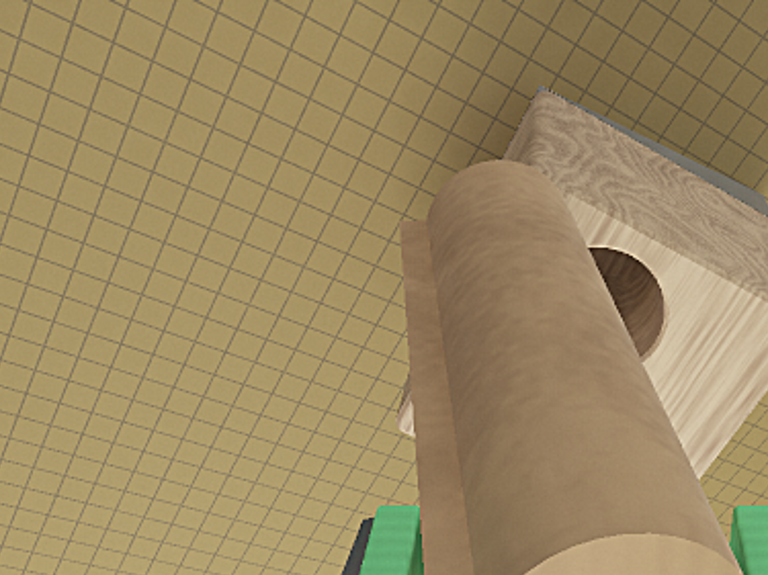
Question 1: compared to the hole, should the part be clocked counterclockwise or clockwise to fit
clockwise
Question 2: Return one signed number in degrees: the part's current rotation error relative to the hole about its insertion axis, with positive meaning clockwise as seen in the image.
-29
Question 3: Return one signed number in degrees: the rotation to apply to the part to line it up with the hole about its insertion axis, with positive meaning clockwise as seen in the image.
29
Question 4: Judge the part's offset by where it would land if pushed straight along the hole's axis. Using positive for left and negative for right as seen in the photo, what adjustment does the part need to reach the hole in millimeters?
-23.4 mm
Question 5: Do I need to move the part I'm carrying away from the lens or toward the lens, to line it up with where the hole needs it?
I need to move it away from the lens.
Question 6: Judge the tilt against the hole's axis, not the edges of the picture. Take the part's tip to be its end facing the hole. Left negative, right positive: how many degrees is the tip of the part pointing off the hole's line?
-9°
